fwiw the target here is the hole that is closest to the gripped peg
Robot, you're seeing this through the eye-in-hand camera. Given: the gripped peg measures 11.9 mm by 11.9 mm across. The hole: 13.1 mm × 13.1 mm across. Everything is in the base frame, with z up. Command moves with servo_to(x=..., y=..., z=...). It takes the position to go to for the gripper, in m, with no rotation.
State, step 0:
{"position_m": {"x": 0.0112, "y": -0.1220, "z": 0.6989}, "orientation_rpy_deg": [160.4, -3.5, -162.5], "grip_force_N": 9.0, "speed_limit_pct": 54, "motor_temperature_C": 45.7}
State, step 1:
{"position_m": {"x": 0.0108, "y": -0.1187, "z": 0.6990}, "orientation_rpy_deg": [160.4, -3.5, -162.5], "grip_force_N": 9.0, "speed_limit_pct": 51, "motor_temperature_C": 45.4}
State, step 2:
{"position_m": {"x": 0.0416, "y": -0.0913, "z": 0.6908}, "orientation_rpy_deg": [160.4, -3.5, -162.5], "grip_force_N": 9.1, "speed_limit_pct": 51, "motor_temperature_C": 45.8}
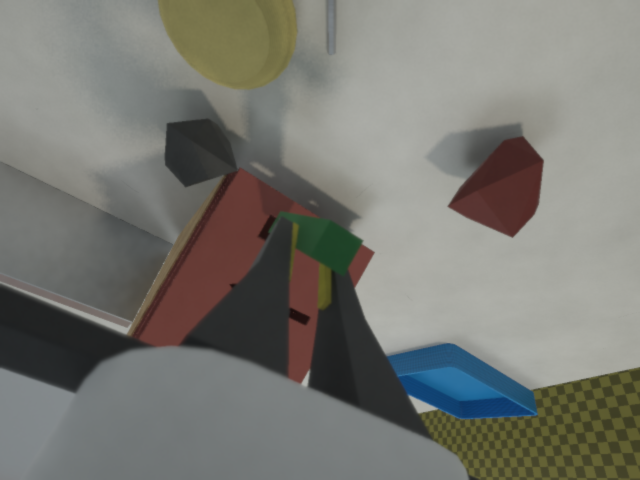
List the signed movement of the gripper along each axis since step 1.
{"x": 0.0308, "y": 0.0274, "z": -0.0082}

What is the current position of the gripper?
{"x": 0.0416, "y": -0.0913, "z": 0.6908}
